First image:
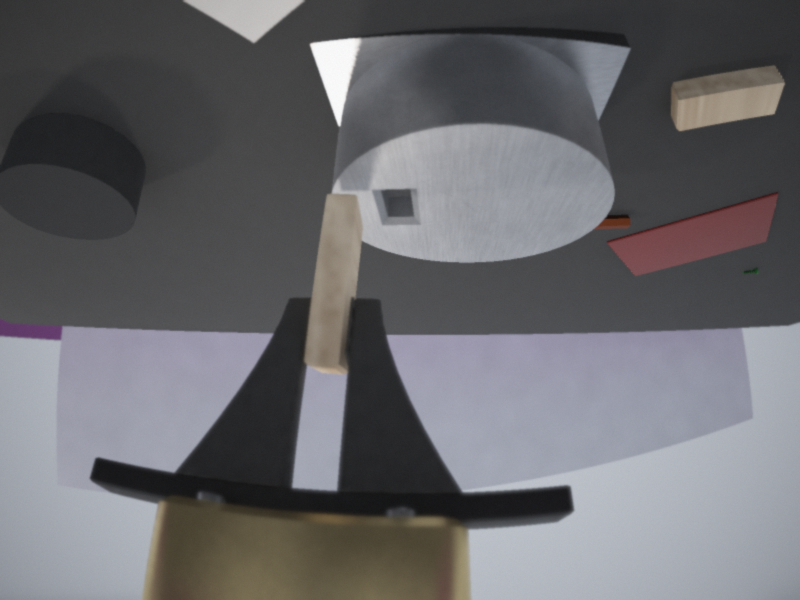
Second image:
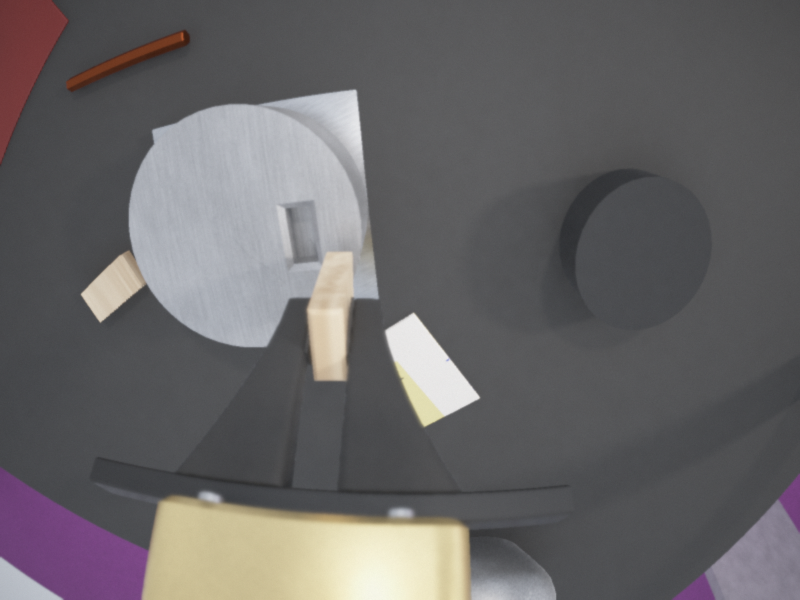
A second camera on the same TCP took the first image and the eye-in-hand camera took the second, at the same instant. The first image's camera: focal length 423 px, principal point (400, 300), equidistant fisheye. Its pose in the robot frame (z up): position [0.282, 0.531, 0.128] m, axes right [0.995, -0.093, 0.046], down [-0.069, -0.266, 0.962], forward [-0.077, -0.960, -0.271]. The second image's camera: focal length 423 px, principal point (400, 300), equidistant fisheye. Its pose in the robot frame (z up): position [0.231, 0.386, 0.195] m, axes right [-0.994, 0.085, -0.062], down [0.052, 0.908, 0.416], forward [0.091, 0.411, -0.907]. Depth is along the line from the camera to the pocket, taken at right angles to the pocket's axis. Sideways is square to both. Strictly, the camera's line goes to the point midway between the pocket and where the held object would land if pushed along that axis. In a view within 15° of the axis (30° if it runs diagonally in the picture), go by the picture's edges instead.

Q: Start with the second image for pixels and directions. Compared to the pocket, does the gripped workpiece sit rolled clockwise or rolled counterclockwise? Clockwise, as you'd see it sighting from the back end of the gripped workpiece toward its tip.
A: clockwise
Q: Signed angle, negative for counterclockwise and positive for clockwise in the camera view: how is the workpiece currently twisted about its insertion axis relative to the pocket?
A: 6°
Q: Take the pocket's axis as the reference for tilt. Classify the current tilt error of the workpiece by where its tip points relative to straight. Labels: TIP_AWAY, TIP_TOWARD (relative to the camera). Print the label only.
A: TIP_AWAY
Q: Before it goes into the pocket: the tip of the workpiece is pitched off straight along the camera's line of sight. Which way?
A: Away from the lens
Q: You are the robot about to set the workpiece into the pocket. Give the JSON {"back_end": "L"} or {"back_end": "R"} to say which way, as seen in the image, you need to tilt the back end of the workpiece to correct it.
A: {"back_end": "L"}
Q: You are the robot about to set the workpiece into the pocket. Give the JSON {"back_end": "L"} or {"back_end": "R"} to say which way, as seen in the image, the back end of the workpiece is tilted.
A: {"back_end": "R"}
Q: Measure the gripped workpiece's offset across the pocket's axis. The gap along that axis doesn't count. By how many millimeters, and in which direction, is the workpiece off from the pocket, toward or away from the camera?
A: 4 mm away from the camera
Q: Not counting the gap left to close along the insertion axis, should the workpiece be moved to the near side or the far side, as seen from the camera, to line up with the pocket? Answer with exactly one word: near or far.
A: near
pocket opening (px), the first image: (398, 208)
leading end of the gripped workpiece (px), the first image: (346, 208)
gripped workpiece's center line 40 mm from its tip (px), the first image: (328, 359)
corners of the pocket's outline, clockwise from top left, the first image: (379, 193), (410, 192), (414, 222), (387, 222)
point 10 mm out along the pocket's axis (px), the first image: (397, 239)
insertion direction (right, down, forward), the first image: [0.03, -0.96, 0.26]
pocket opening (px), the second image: (300, 237)
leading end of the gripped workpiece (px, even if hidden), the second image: (340, 279)
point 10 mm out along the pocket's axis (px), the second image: (293, 246)
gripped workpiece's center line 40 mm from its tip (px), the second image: (328, 342)
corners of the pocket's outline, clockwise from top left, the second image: (283, 209), (308, 206), (317, 263), (292, 266)
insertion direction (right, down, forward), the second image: [-0.01, -0.41, 0.91]
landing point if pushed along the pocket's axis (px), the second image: (343, 271)
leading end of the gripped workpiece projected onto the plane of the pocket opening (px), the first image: (348, 187)
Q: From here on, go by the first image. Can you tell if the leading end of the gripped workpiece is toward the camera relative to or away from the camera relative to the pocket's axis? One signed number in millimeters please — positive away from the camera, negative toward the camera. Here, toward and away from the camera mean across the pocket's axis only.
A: -11
